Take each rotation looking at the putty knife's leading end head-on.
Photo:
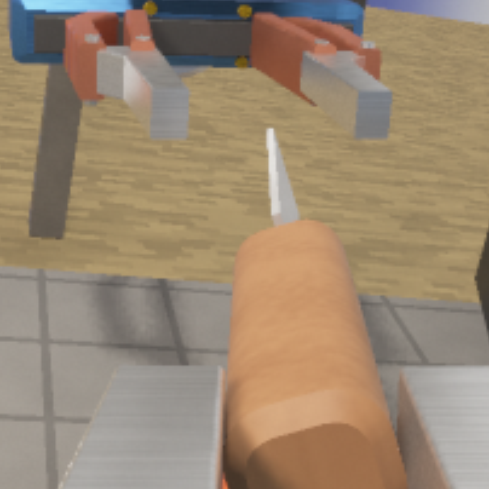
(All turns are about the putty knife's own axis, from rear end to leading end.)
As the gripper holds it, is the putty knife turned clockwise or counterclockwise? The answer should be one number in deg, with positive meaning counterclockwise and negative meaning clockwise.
-17
